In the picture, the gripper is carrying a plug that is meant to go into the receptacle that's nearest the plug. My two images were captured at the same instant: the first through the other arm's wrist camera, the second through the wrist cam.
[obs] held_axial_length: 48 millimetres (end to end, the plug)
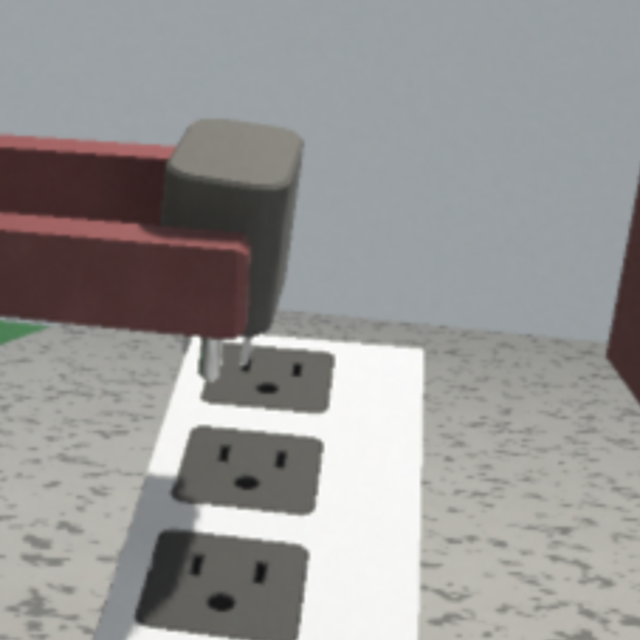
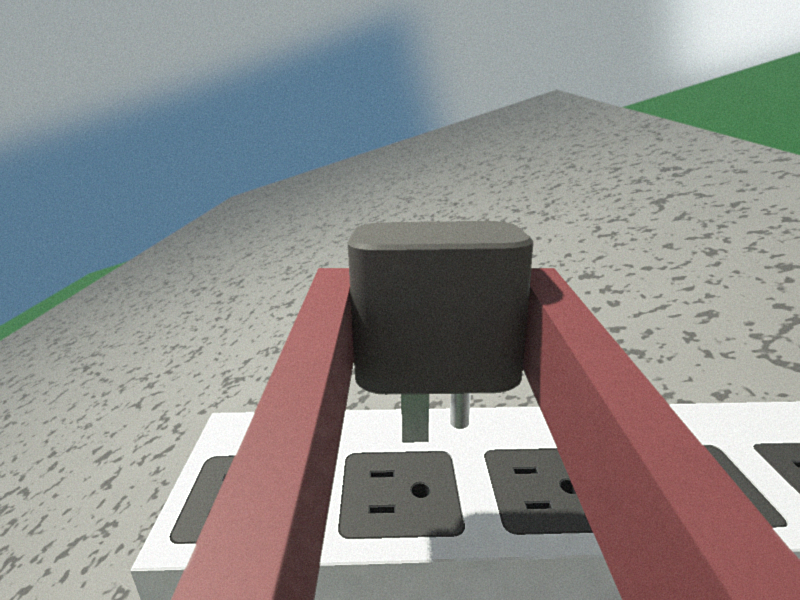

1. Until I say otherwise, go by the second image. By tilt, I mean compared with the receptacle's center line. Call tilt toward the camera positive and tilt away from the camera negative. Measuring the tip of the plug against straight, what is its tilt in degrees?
+5°

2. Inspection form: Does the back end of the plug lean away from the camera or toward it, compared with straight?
The back end leans 5° away from the camera.

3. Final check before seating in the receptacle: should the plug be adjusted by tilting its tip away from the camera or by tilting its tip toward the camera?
It should be adjusted by tilting its tip 5° away from the camera.

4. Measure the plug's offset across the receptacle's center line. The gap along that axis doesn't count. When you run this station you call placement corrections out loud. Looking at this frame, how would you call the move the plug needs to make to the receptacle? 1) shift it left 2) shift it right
1

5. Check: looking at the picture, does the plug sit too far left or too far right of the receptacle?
Too far right

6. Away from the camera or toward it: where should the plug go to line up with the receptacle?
Away from it

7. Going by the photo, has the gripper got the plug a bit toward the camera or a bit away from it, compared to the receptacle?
A bit toward the camera, 7 mm.
